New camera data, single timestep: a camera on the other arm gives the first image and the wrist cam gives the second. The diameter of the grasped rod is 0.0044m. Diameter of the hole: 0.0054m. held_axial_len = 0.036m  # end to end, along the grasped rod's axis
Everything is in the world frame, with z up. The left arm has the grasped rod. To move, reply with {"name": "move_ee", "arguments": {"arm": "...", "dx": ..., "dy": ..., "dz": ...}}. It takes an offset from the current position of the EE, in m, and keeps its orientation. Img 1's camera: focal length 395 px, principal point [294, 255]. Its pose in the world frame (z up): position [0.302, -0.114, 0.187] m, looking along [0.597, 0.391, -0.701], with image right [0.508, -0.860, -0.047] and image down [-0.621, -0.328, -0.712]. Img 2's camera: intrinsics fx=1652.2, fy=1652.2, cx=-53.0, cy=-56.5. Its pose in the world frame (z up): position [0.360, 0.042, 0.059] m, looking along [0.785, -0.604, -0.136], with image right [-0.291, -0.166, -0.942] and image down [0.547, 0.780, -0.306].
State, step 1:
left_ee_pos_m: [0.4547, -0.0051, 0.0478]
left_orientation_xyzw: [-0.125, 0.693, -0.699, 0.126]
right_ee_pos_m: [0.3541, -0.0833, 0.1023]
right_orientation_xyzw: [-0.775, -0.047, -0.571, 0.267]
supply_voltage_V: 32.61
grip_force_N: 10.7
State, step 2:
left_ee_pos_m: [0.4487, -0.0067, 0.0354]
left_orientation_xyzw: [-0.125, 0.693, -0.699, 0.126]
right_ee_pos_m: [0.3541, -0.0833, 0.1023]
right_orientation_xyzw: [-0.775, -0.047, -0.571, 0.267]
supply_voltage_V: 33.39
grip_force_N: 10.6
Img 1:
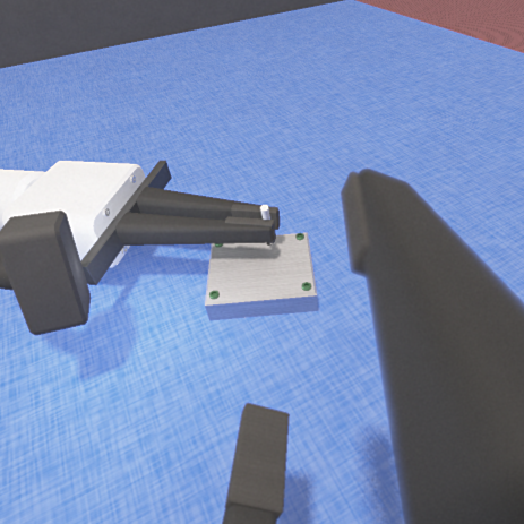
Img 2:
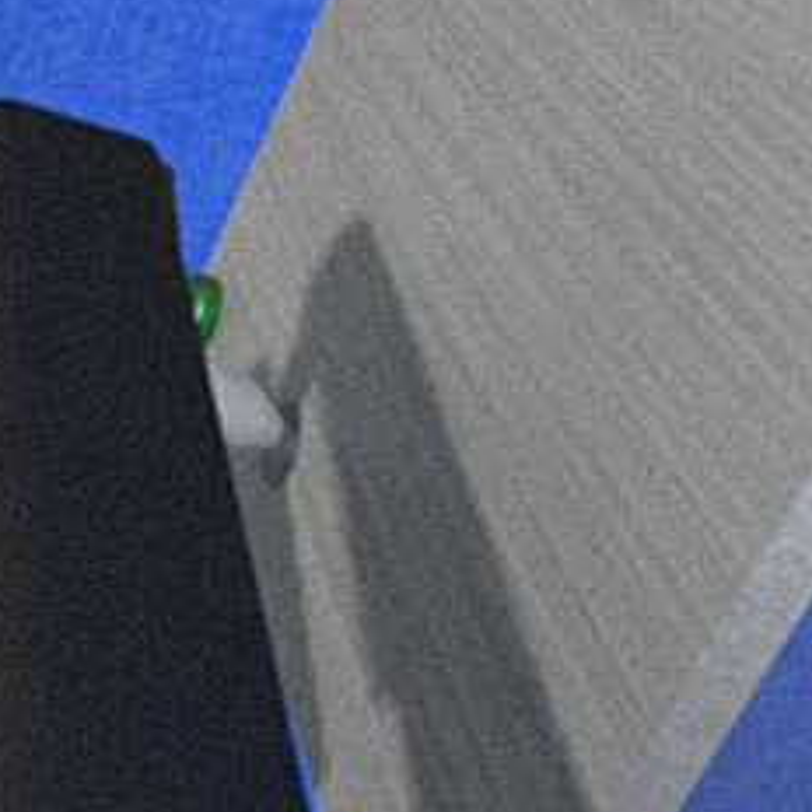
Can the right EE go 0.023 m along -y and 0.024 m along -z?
{"name": "move_ee", "arguments": {"arm": "right", "dx": 0.0000, "dy": -0.0230, "dz": -0.0240}}
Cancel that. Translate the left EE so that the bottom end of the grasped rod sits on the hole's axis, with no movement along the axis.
{"name": "move_ee", "arguments": {"arm": "left", "dx": -0.0004, "dy": 0.0009, "dz": 0.0000}}
